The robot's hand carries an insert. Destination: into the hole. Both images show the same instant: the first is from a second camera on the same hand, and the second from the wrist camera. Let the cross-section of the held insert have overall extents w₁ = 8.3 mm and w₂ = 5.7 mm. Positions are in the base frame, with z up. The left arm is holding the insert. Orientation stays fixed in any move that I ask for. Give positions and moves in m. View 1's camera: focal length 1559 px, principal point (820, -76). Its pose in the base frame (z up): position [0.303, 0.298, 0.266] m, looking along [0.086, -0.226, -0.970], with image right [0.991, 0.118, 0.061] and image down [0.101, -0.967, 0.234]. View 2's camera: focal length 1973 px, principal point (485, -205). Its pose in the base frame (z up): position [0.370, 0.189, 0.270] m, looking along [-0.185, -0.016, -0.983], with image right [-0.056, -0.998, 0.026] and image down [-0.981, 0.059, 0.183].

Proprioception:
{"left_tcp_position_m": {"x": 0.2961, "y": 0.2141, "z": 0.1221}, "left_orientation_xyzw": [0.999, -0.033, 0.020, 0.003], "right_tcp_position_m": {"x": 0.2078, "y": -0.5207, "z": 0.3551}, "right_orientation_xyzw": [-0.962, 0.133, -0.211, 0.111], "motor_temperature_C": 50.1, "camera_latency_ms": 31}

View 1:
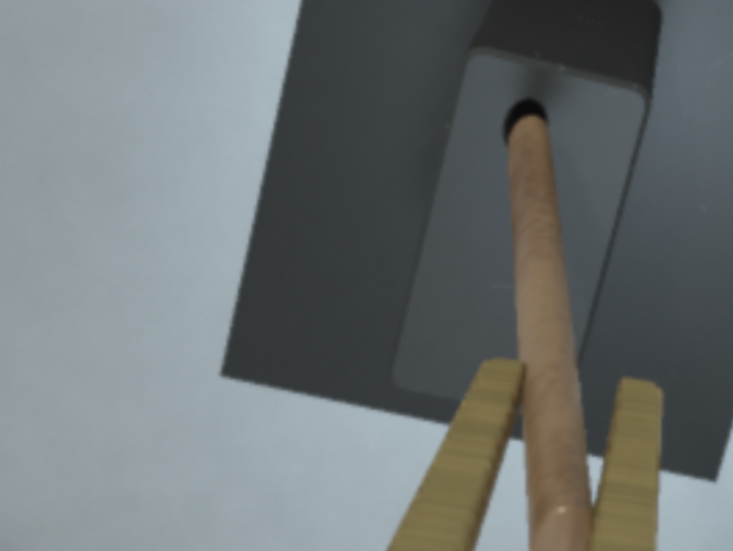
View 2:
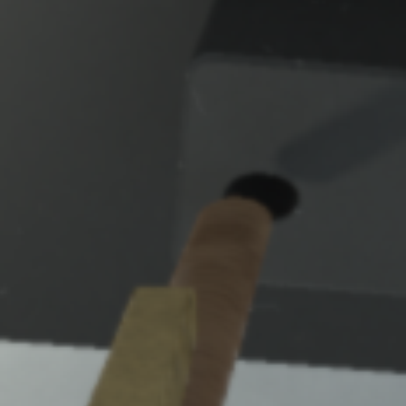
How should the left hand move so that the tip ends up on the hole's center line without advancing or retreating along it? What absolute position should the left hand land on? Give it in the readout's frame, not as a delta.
{"x": 0.2944, "y": 0.2121, "z": 0.1221}
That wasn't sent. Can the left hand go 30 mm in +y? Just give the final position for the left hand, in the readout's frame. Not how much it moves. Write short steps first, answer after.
Now at {"x": 0.2961, "y": 0.2141, "z": 0.1221}
Move by {"x": 0.0000, "y": 0.0300, "z": 0.0000}
x: 0.2961 + 0.0000 = 0.2961
y: 0.2141 + 0.0300 = 0.2441
z: 0.1221 + 0.0000 = 0.1221
Answer: {"x": 0.2961, "y": 0.2441, "z": 0.1221}
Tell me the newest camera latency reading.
31 ms
